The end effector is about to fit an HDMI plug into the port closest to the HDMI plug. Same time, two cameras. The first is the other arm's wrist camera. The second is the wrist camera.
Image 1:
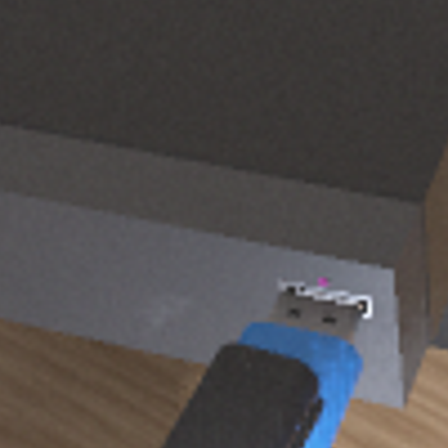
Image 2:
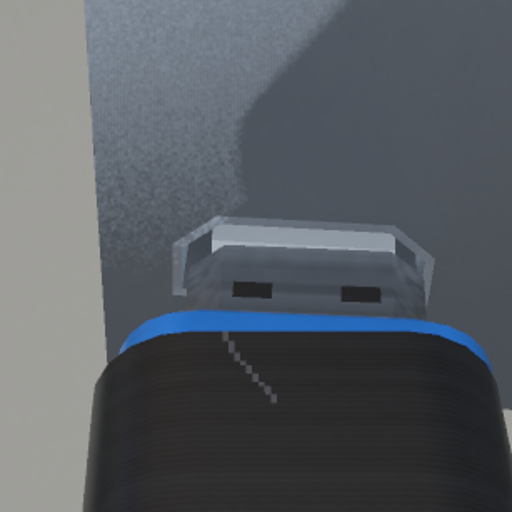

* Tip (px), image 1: [322, 305]
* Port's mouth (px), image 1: [326, 302]
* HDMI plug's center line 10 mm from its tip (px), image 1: [301, 351]
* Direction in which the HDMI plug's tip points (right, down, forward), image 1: [0.30, -0.69, 0.66]
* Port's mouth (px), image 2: [302, 262]
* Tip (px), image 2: [306, 275]
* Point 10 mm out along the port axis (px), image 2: [297, 376]
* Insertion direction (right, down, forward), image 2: [0.07, -0.71, 0.70]
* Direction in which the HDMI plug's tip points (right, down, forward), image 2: [0.06, -0.71, 0.70]
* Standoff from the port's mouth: 1 mm
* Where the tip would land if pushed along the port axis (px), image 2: [306, 263]
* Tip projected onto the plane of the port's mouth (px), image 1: [324, 301]

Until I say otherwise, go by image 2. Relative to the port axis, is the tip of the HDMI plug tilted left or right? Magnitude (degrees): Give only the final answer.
0 deg
